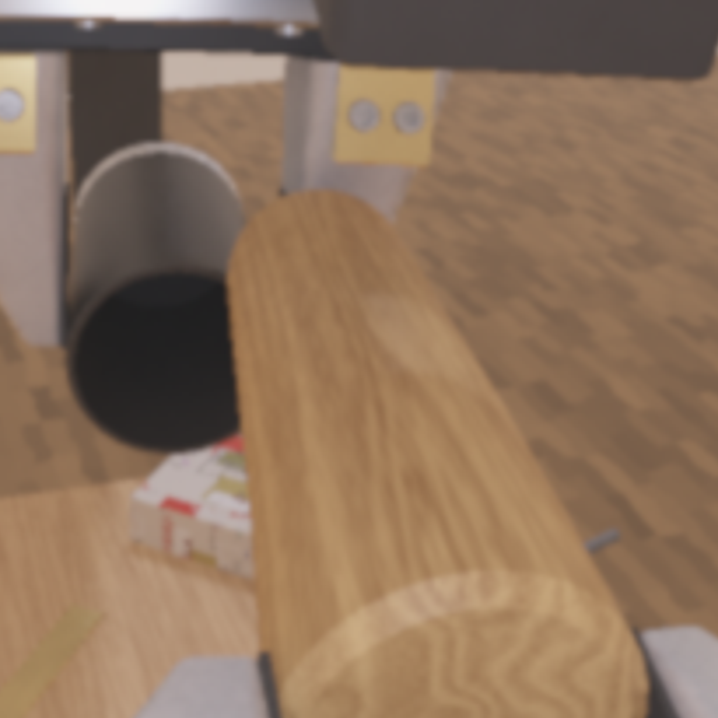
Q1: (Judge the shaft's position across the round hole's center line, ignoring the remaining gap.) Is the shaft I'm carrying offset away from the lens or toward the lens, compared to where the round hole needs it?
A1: It's offset toward the lens.
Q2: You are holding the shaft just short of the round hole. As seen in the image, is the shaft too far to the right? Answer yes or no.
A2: Yes
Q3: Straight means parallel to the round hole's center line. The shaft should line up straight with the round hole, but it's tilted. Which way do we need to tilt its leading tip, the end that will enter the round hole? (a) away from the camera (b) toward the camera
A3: b
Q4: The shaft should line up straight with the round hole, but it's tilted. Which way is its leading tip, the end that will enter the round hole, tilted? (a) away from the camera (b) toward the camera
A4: a
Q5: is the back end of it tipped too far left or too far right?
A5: left
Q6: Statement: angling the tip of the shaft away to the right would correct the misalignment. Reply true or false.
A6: false
